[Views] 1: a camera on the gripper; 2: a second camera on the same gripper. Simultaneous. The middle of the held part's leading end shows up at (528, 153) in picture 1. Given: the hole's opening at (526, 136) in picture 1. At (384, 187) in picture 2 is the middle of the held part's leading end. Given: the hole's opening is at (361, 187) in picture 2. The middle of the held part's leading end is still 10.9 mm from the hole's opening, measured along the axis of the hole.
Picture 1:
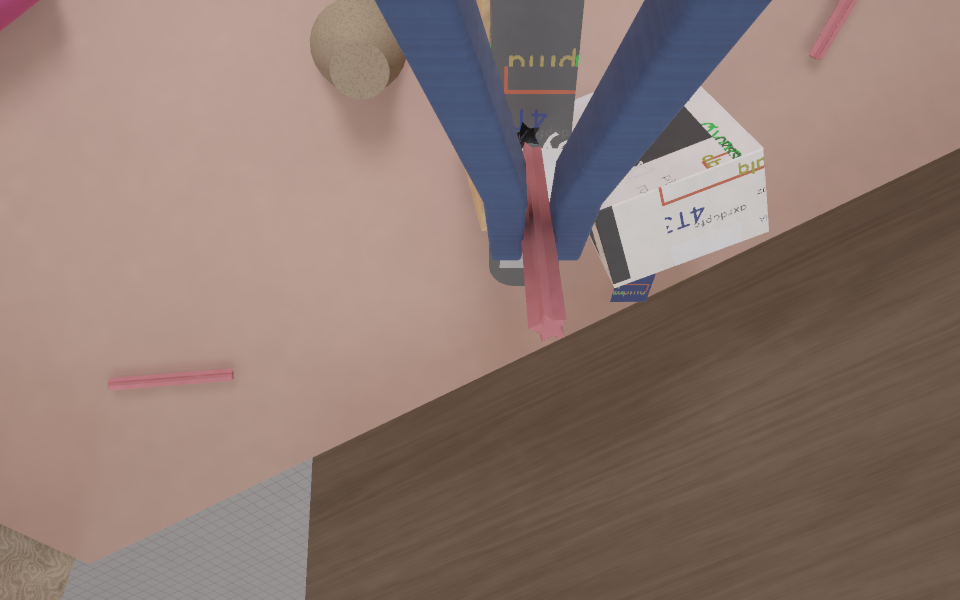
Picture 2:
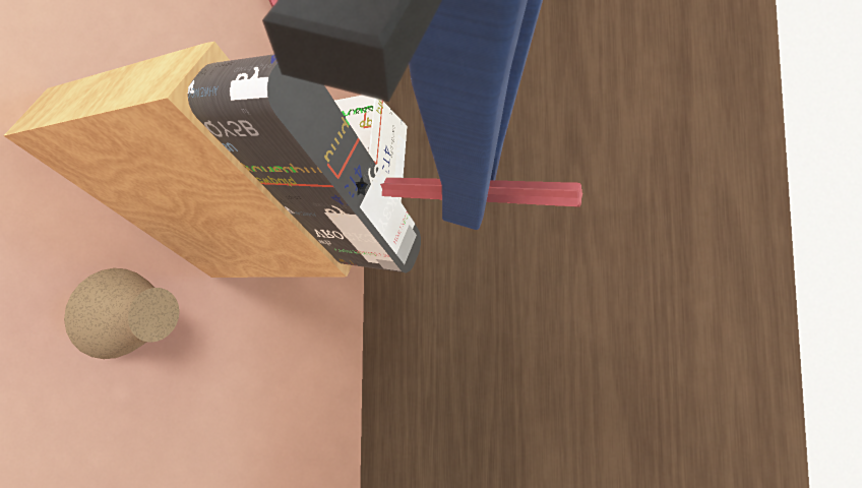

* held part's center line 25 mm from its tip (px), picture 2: (442, 190)
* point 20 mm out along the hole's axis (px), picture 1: (530, 169)

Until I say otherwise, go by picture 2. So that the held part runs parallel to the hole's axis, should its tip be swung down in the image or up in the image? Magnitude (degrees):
0°
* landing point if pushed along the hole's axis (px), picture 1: (526, 136)
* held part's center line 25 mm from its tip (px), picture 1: (534, 200)
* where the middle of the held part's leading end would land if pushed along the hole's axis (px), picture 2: (361, 186)
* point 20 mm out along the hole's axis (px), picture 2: (404, 188)
